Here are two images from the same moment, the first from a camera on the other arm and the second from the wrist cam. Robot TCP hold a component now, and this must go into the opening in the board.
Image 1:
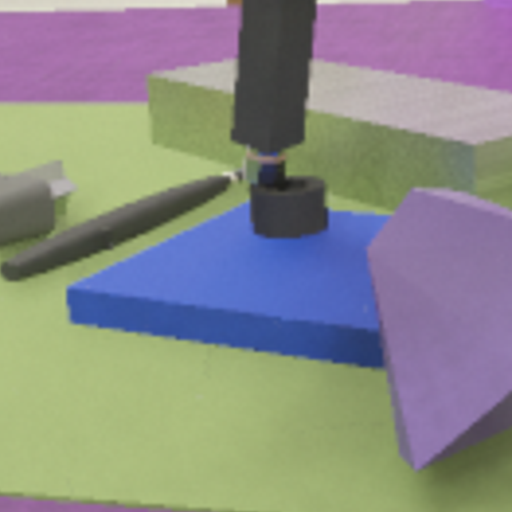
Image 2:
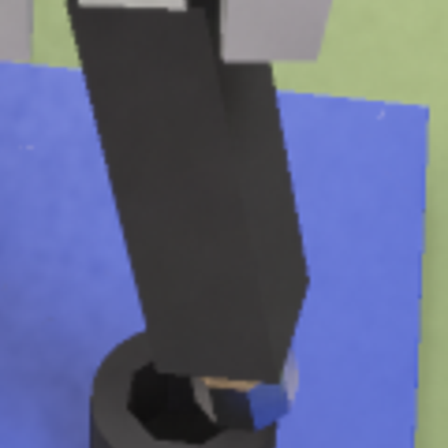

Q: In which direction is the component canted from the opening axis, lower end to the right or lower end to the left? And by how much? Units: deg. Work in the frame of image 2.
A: Right, 11°
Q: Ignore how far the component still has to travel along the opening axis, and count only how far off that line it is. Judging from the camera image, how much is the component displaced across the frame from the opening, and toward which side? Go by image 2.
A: 4.7 mm toward the right
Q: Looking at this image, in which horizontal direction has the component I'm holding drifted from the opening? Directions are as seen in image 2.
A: To the right.
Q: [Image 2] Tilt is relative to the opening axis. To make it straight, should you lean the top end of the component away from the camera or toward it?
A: toward
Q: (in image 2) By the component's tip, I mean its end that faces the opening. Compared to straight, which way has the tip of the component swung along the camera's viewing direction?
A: Toward the camera
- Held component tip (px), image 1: [264, 178]
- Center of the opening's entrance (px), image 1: [287, 184]
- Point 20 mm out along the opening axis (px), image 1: [280, 76]
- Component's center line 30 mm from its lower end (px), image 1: [277, 21]
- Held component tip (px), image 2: [248, 393]
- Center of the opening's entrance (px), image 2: [184, 397]
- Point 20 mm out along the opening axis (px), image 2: [193, 213]
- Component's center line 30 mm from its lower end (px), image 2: [183, 86]
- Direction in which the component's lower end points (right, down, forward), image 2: [0.18, 0.80, 0.58]
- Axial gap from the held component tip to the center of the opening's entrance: 0.9 mm
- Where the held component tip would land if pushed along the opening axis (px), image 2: [248, 401]
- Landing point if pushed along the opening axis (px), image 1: [264, 183]
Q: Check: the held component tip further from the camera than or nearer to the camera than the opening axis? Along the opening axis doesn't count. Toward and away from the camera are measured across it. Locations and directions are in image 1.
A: Further
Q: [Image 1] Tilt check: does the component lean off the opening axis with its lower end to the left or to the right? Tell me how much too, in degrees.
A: Left, 8°
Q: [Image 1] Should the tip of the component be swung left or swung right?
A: It should be swung right.
